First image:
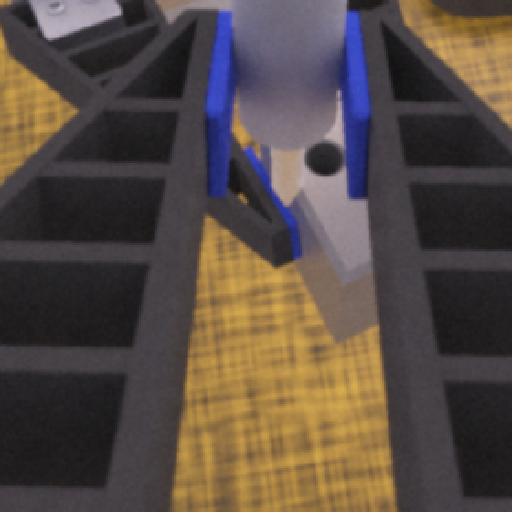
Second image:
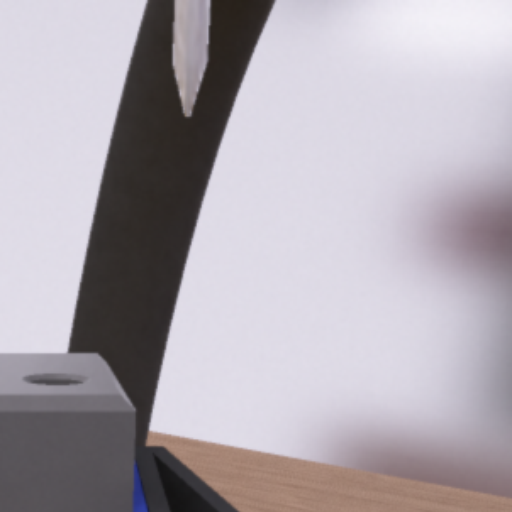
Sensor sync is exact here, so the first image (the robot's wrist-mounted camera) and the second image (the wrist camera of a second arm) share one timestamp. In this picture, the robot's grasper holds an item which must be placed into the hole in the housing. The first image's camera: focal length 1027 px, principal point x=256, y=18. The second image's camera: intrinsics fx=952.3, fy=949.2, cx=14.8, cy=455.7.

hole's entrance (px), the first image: x=324, y=157
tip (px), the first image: x=286, y=204
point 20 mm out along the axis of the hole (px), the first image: x=329, y=93
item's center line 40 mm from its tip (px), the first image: x=288, y=24
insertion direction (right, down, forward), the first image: [0.02, 0.61, 0.79]
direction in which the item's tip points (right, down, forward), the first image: [0.02, 0.61, 0.79]
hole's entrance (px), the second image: x=56, y=379
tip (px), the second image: x=187, y=116
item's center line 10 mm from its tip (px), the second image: x=191, y=26
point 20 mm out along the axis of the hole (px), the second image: x=58, y=188
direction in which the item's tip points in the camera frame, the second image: [0.00, 0.97, 0.25]
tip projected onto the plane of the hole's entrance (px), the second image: x=177, y=354
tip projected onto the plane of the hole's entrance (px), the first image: x=285, y=289
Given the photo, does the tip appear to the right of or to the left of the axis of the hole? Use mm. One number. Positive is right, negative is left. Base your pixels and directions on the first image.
-5.4
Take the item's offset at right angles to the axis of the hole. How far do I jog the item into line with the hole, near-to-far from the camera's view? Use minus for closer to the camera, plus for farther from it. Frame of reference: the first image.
+24.0 mm
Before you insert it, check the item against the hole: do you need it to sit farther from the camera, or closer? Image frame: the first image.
Farther
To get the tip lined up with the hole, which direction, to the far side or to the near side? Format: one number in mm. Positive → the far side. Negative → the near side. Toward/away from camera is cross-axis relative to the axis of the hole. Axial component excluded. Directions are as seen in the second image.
-20.2
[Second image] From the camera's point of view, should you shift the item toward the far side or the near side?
The near side
